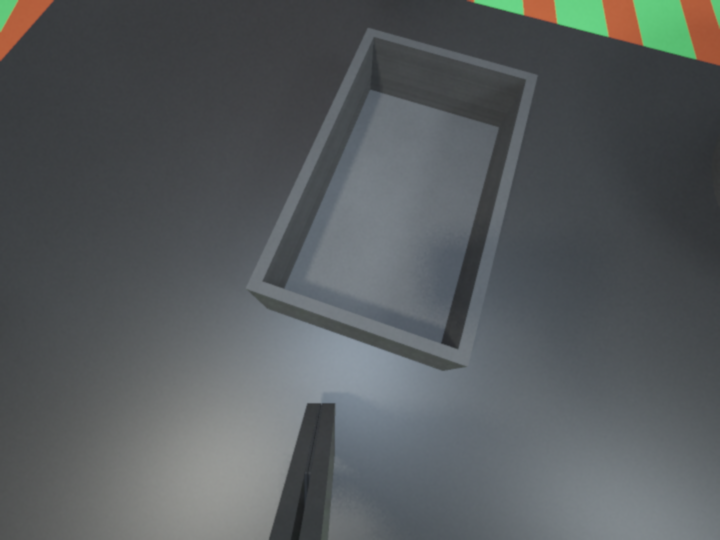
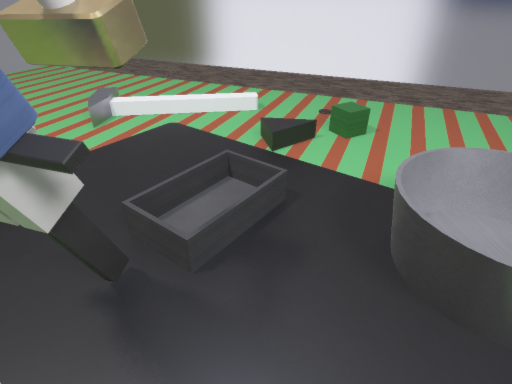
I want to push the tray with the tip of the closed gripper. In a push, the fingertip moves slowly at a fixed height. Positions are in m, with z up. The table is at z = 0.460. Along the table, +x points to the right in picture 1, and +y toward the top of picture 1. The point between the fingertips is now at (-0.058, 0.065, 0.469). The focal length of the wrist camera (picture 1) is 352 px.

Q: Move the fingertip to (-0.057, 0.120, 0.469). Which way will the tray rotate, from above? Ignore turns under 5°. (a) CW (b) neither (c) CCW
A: a

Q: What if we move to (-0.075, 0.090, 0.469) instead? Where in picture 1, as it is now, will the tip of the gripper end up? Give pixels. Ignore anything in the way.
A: (278, 355)
